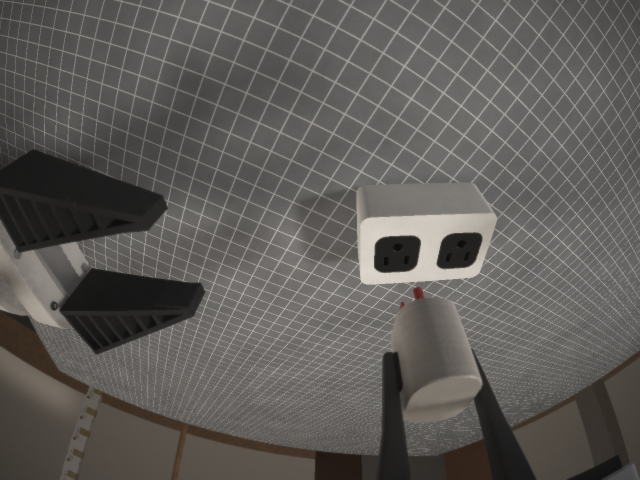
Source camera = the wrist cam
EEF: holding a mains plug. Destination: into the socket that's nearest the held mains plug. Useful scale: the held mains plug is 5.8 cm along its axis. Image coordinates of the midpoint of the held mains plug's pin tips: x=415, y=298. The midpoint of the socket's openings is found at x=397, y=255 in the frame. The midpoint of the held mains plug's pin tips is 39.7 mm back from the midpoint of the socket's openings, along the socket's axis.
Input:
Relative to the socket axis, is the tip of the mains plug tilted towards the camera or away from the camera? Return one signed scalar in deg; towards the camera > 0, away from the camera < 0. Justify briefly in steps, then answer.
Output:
If it were straight, the mains plug would be seen about 53° from end-on
It's seen about 46° from end-on
Its back end leans 53 - 46 = 7° towards the camera, so its tip points away from the camera
=> -7

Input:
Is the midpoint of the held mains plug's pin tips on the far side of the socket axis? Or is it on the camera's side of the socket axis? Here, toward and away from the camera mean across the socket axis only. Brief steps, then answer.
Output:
Tip at x=415, y=298, socket at x=397, y=255
Gap along the axis ≈ 39.7 mm
Pushed straight in, it lands at x=402, y=245
Its miss has a component of 7.8 px towards the camera
Scale that way ≈ 1.21 px/mm
Offset = 7.8 / 1.21 = 6.4 mm
=> camera's side

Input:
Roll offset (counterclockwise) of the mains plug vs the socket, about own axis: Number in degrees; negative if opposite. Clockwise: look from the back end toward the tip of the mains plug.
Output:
-4

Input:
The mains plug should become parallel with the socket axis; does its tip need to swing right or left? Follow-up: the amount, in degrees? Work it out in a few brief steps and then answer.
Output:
Tip at x=415, y=298
50 mm back along its center line: x=437, y=385
If it were straight, that would be at x=433, y=392
The difference has a component of 4.4 px right
At about 2.49 px/mm, that's 4.4 / 2.49 = 1.8 mm
Its back end leans asin(1.8 / 50) = 2° that way, so its tip points left
=> right, 2 degrees

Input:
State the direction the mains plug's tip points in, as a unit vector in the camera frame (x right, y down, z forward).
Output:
[0.03, -0.55, 0.83]
